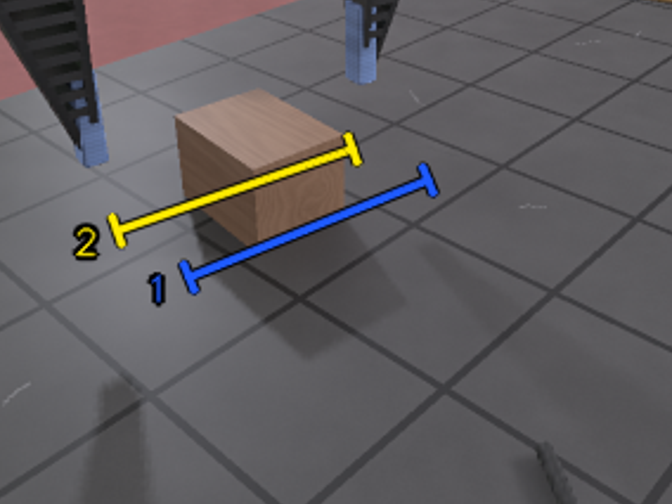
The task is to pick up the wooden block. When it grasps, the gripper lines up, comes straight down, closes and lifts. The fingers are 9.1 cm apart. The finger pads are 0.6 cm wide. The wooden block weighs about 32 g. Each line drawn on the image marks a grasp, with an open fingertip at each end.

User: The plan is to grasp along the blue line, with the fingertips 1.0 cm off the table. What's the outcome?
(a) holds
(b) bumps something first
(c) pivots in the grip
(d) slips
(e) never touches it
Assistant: e
